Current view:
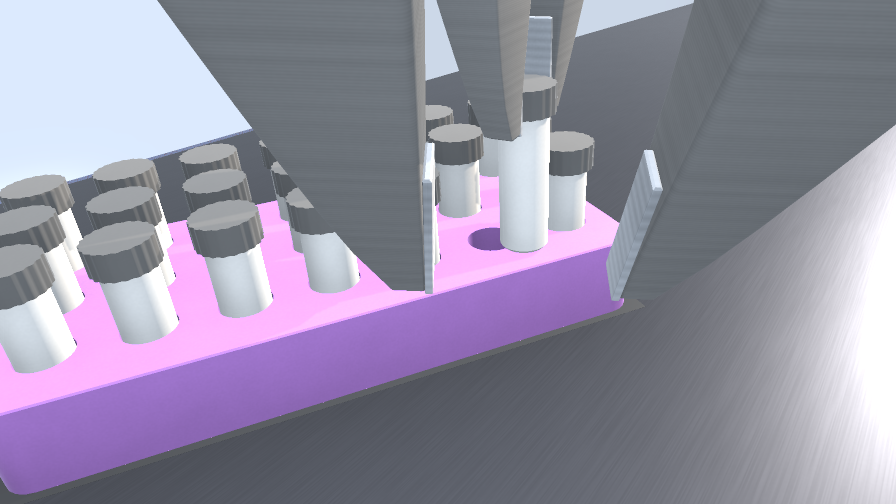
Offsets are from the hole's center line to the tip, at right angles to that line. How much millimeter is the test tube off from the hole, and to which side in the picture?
10.6 mm to the right
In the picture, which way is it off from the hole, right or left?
right
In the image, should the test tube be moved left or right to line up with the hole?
Left
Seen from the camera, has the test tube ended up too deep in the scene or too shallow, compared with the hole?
Too shallow
